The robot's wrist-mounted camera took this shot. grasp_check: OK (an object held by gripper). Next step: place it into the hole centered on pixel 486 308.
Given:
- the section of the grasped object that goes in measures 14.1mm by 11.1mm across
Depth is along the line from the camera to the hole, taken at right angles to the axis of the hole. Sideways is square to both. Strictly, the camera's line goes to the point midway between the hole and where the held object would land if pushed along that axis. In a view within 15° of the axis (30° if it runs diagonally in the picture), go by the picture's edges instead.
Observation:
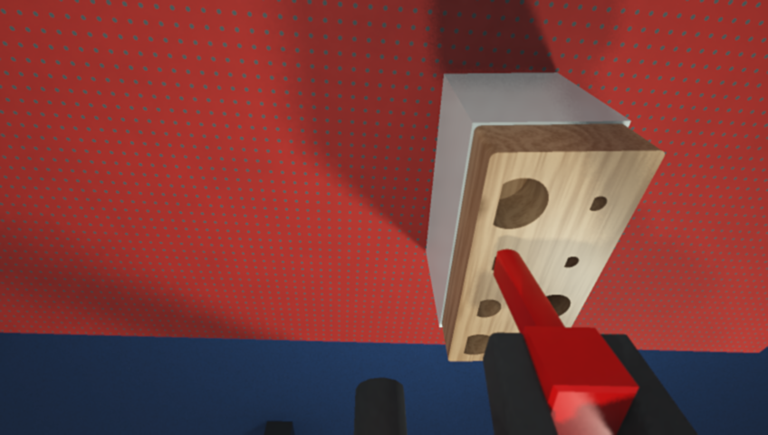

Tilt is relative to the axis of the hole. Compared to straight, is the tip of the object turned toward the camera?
No

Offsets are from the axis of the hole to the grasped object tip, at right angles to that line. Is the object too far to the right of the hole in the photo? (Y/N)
Y

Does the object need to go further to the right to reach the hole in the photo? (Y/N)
N

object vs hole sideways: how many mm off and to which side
14.7 mm, right

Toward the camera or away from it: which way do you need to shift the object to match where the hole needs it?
Away

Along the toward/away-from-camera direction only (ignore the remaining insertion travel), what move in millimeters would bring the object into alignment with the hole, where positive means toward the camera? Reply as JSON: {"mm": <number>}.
{"mm": -47.5}
